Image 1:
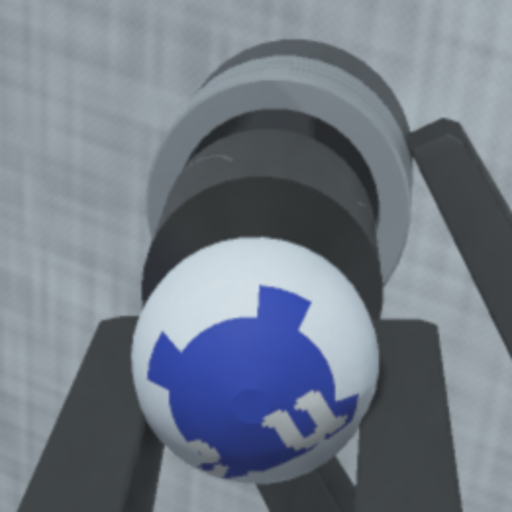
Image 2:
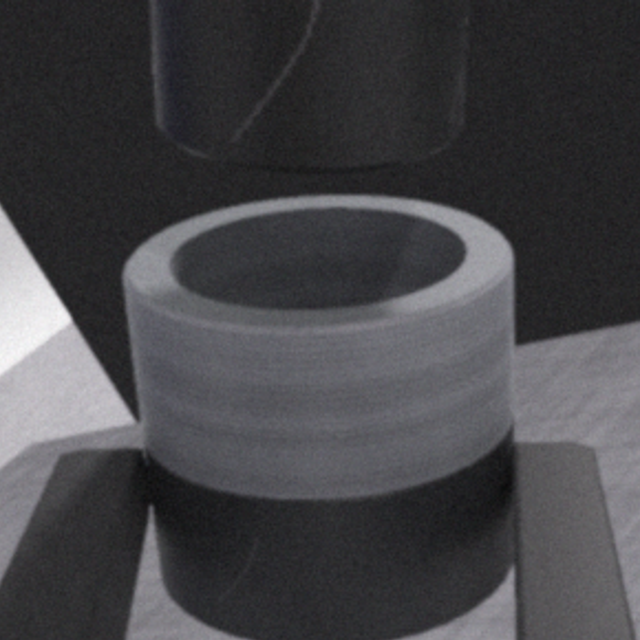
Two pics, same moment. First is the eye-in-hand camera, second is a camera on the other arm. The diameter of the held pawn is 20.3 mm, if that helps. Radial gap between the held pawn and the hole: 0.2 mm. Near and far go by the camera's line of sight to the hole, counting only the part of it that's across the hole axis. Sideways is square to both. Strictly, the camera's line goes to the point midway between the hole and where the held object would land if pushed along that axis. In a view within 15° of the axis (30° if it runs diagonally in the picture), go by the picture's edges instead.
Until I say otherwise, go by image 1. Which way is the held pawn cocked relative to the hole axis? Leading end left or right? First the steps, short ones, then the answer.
Leading end at (268, 233)
30 mm back along its center line: (258, 337)
If it were straight, that would be at (231, 338)
The difference has a component of 25.2 px right
At about 12.99 px/mm, that's 25.2 / 12.99 = 1.9 mm
Its back end leans asin(1.9 / 30) = 4° that way, so its leading end points left
Answer: Left

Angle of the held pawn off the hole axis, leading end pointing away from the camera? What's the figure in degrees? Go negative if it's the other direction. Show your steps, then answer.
If it were straight, the held pawn would be seen about 17° from end-on
It's seen about 15° from end-on
Its back end leans 17 - 15 = 2° toward the camera, so its leading end points away from the camera
Answer: 2

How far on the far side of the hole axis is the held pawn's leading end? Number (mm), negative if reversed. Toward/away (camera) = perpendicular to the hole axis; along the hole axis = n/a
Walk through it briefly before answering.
Image 1: leading end at (268, 233), hole at (277, 210)
Image 2: leading end at (310, 125), hole at (318, 254)
Let g be the gap along the axis, d the offset away from image 1's camera, and s the offset to the right in image 1
s ≈ 0.0 mm
In image 1 it looks 2.3 mm out along the axis: 0.27 g + 0.96 d = 2.3
In image 2 it looks 8.6 mm out along the axis: 0.94 g - 0.21 d - 0.27 s = 8.6
Solving: g = 9.1 mm, d = -0.2 mm
Answer: -0.2

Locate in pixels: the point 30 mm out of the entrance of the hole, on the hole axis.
(244, 303)

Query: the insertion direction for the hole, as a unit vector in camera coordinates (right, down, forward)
[0.04, -0.39, 0.92]

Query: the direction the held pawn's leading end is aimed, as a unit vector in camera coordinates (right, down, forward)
[-0.03, -0.38, 0.92]

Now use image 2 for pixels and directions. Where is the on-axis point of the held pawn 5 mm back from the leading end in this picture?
(310, 50)

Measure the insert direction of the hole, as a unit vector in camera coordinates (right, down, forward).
[0.03, 0.87, 0.49]

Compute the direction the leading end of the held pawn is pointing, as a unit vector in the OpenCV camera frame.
[-0.03, 0.86, 0.52]

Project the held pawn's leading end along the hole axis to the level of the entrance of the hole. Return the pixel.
(319, 254)

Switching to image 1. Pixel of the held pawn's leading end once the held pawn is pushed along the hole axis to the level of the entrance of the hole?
(277, 209)
